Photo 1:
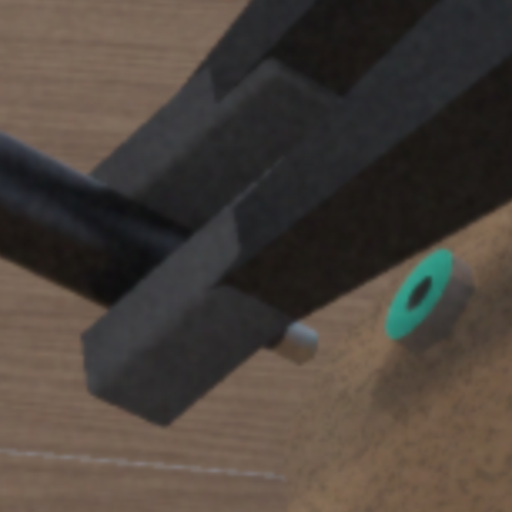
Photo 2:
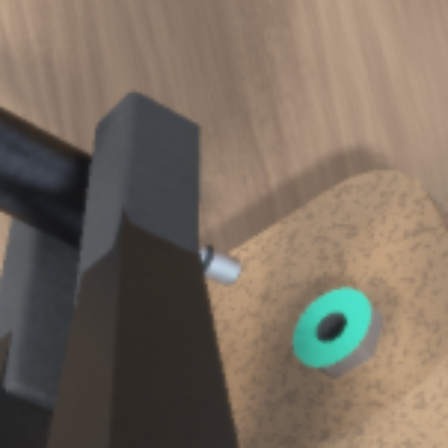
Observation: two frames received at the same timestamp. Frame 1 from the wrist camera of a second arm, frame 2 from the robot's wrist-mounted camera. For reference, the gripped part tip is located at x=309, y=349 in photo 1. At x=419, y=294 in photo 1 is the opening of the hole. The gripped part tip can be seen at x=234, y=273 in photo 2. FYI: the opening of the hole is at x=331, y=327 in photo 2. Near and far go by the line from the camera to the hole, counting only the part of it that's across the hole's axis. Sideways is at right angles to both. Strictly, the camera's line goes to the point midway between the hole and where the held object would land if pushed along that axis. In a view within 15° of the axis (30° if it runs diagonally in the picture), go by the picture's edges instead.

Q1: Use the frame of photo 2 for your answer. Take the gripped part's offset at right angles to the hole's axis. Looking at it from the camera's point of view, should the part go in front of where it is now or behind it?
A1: front
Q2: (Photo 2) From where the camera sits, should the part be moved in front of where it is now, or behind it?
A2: in front
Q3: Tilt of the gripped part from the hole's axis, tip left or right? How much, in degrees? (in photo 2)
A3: right, 15°
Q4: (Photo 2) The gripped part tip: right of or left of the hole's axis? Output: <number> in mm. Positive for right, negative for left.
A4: -2.7
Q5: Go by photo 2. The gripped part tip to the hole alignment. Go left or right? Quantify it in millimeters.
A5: right, 2.7 mm
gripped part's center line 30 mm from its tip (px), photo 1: x=46, y=218
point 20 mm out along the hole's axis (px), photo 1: x=247, y=178
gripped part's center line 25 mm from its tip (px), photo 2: x=41, y=180
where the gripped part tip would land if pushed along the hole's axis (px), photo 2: x=270, y=305
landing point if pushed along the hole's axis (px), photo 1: x=369, y=388
